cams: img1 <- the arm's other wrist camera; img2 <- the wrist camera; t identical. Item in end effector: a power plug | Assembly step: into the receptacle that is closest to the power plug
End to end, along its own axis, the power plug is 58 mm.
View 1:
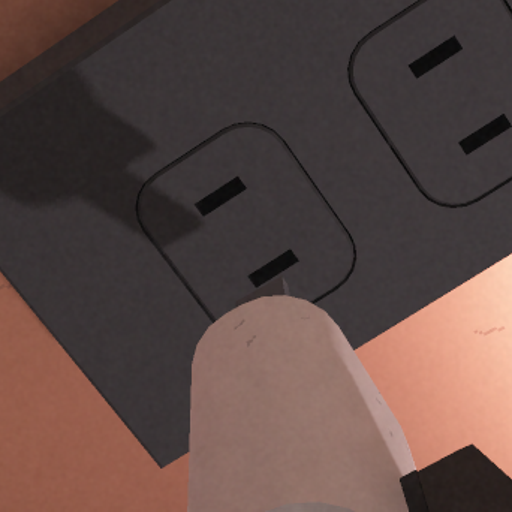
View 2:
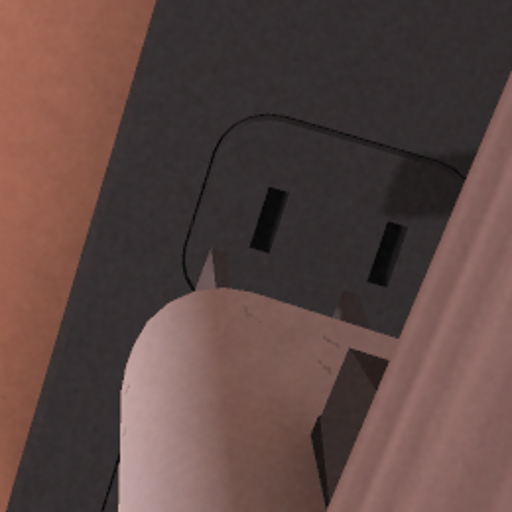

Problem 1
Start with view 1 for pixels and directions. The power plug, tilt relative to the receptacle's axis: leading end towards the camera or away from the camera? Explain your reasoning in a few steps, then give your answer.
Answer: Leading end at (288, 335)
30 mm back along its center line: (311, 474)
If it were straight, that would be at (321, 489)
The difference has a component of 16.4 px towards the camera
At about 9.19 px/mm, that's 16.4 / 9.19 = 1.8 mm
Its rear end leans asin(1.8 / 30) = 3° that way, so its leading end points away from the camera
=> away
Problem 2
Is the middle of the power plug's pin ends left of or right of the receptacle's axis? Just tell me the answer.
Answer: right
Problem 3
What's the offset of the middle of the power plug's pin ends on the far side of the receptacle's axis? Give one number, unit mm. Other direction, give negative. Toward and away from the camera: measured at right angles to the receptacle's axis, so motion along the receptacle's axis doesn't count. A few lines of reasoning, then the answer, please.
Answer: View 1: leading end at (288, 335), receptacle at (247, 232)
View 2: leading end at (273, 299), receptacle at (328, 237)
Let g be the gap along the axis, d the offset away from view 1's camera, and s the offset to the right in view 1
s ≈ 2.8 mm
In view 1 it looks 12.7 mm out along the axis: 0.4 g + 0.92 d - 0.02 s = 12.7
In view 2 it looks 4.8 mm out along the axis: 0.38 g - 0.7 d + 0.6 s = 4.8
Solving: g = 18.7 mm, d = 5.7 mm
=> +5.7
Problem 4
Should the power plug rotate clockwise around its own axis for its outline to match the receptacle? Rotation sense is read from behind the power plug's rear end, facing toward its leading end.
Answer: no
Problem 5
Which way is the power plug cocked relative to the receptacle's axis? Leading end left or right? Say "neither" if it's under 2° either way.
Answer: neither
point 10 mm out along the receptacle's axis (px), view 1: (252, 264)
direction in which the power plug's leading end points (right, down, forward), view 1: [0.00, -0.24, 0.97]
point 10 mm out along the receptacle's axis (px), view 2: (334, 277)
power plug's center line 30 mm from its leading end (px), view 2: (309, 487)
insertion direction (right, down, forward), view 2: [0.06, -0.22, 0.97]
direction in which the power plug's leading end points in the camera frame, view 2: [0.00, -0.24, 0.97]
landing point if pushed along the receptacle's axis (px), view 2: (268, 222)
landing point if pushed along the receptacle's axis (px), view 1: (274, 267)
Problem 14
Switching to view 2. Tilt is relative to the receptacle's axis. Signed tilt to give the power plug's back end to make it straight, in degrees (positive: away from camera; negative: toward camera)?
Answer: -2°
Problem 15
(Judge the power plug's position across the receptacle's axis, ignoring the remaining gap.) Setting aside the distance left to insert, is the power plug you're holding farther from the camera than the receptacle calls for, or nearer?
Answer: Nearer
